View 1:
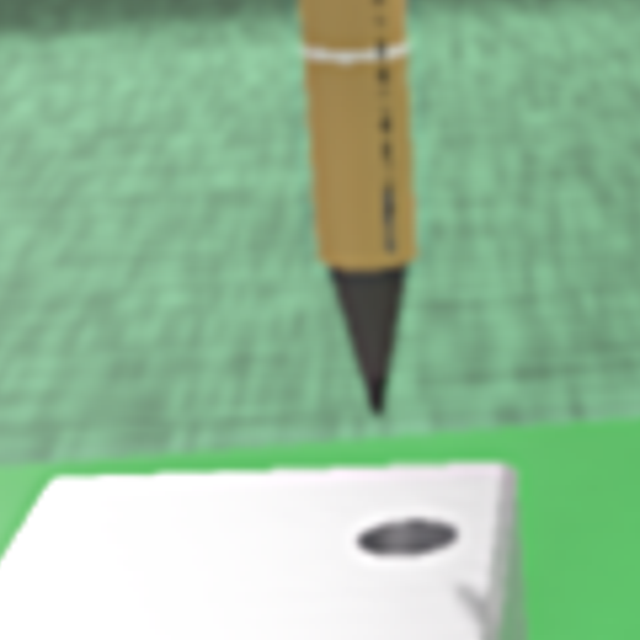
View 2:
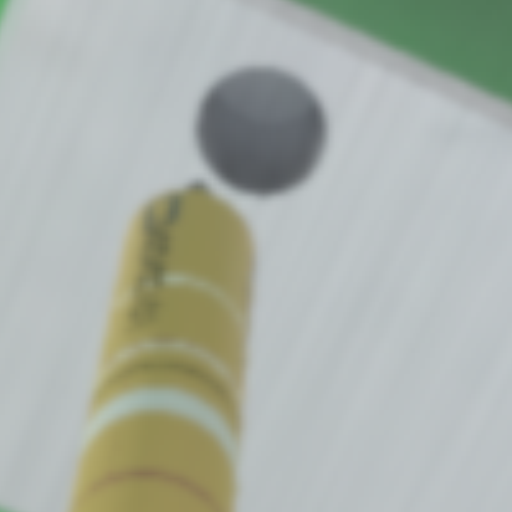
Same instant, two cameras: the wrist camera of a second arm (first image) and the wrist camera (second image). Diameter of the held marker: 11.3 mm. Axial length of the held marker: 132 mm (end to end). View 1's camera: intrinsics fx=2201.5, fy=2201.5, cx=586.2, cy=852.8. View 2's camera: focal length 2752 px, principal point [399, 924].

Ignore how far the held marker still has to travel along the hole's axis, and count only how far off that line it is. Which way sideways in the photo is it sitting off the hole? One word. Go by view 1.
left

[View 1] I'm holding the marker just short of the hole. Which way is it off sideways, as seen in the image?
Left.

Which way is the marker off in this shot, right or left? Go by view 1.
It's off to the left.

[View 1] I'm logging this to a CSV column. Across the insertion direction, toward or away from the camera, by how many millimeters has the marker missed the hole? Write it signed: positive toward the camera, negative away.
-5

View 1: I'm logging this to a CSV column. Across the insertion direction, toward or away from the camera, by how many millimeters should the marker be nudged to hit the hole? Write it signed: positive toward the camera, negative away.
5

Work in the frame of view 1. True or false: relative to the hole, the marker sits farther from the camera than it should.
True

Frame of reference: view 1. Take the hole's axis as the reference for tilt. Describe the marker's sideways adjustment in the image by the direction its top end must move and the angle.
Left, 2°

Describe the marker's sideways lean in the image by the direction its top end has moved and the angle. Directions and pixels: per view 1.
Right, 2°
